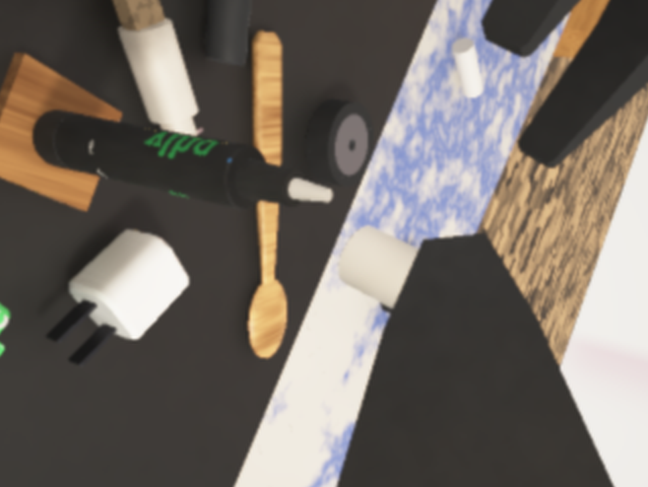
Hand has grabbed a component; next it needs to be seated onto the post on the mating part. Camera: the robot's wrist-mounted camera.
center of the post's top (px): [328, 195]
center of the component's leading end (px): [357, 254]
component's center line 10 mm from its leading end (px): [392, 272]
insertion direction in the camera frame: [-0.88, -0.25, 0.40]
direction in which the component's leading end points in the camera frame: [-0.83, -0.44, 0.35]
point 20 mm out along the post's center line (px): [399, 210]
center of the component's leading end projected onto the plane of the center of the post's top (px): [310, 242]

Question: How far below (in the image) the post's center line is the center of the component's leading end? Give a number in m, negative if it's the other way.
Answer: 0.0120

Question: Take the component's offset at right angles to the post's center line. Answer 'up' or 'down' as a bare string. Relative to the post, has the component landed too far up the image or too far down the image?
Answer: down

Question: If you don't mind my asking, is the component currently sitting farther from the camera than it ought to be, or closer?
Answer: closer

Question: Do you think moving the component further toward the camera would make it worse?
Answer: Yes

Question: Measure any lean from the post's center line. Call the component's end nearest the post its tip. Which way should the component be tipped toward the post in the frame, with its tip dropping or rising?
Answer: dropping
